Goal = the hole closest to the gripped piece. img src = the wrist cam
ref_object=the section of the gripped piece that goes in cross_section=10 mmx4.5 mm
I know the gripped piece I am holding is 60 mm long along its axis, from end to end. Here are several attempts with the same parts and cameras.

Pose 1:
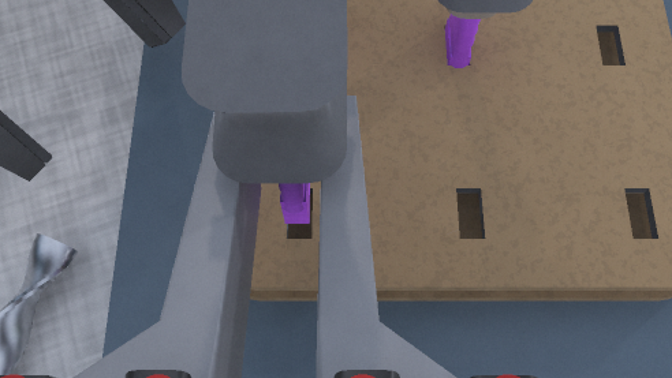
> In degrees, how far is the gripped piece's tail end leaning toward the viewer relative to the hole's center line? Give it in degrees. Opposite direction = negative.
-0.3
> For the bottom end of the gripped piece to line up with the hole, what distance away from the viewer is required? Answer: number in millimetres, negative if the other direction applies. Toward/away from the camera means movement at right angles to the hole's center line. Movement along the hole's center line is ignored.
-0.2
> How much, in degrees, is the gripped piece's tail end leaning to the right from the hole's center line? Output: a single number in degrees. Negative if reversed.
-0.4
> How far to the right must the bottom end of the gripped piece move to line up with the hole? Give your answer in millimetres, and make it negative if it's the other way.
0.0

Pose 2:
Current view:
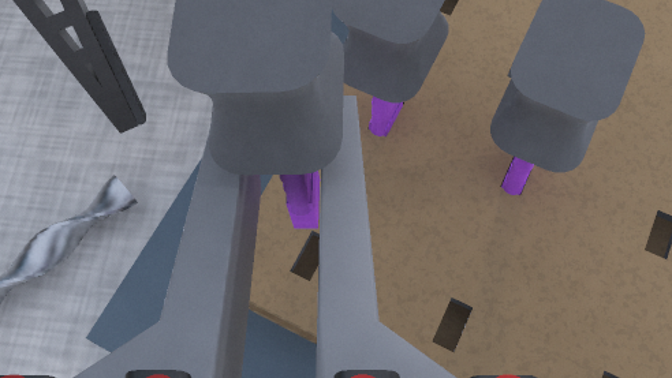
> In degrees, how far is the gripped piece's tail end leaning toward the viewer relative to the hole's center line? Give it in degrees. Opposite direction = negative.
-2.3
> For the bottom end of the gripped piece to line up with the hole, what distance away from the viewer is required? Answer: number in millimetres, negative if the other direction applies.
-1.2
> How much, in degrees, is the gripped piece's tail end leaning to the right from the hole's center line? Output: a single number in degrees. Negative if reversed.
-2.6
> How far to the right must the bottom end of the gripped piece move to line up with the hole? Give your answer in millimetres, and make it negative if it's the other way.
-1.0

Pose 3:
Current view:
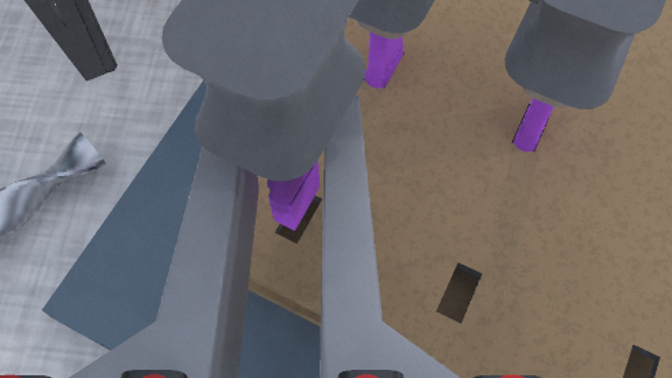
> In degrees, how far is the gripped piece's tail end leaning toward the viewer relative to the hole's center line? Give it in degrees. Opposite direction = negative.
0.0
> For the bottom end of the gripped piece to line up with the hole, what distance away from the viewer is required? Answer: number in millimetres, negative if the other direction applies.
0.0
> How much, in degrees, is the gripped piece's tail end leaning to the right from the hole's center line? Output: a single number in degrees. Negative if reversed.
-0.1
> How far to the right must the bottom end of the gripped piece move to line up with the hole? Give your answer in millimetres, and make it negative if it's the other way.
0.0

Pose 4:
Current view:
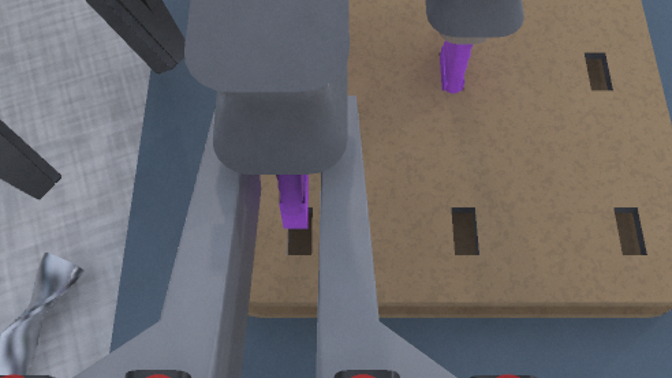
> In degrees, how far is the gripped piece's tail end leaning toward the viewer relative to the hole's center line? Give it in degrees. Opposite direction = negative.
0.0
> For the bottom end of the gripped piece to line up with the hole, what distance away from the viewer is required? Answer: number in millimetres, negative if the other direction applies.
0.0
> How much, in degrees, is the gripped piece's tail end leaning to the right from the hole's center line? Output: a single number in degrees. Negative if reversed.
0.0
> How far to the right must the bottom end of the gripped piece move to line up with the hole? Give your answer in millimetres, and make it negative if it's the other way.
0.0

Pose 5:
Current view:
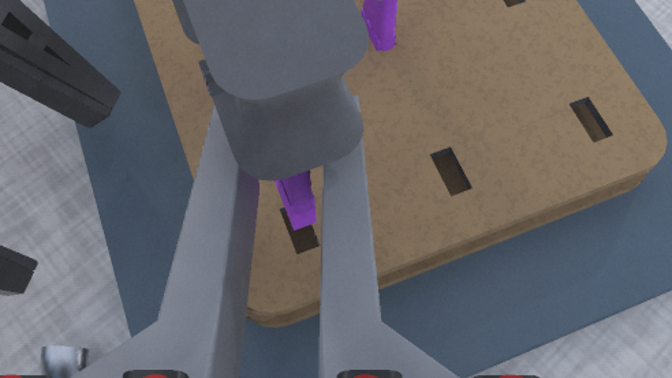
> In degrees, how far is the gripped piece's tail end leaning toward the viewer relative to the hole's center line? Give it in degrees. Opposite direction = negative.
+0.1
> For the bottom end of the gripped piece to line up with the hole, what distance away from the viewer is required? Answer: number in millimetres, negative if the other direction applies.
-0.2
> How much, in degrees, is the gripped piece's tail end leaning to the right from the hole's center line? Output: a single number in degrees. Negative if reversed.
0.0
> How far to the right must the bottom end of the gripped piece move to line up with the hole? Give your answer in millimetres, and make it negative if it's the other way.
+0.1

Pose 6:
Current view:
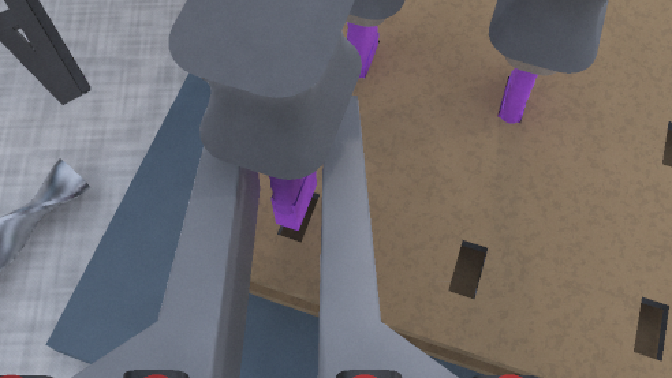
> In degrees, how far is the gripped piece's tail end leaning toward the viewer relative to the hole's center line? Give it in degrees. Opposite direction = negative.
-0.1
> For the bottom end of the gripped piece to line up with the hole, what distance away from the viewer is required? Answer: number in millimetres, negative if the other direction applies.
-0.1
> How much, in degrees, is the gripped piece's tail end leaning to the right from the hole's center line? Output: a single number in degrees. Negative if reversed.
0.0
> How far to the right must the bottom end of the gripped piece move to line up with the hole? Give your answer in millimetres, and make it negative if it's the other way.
+0.1

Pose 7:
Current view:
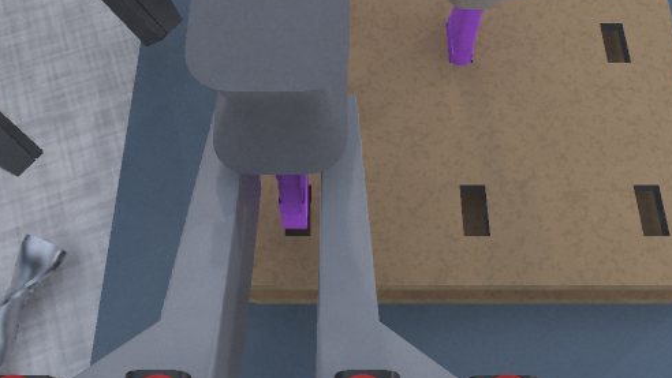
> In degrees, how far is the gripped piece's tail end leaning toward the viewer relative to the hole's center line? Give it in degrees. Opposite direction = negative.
0.0
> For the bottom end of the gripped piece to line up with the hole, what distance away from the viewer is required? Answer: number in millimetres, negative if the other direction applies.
-0.1
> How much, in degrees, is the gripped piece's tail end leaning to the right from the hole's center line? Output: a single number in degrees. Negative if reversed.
+0.1
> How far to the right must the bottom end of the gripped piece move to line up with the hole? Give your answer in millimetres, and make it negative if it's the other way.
+0.2

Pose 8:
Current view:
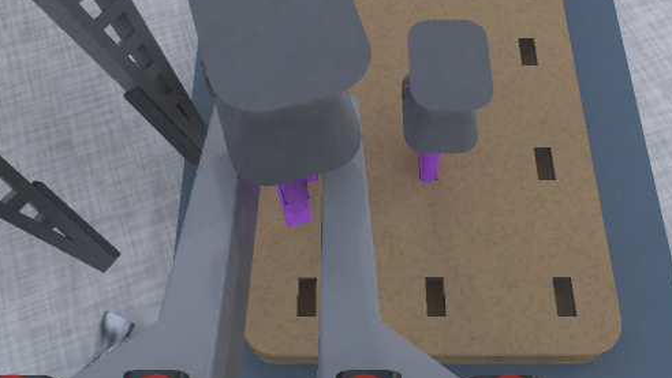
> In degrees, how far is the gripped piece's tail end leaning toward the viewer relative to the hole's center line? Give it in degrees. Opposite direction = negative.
+2.6
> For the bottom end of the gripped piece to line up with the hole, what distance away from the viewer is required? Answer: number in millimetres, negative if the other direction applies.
-0.2
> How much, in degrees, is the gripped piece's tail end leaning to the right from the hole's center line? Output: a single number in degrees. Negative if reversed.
+1.2
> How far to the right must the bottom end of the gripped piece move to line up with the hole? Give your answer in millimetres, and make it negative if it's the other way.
+0.1
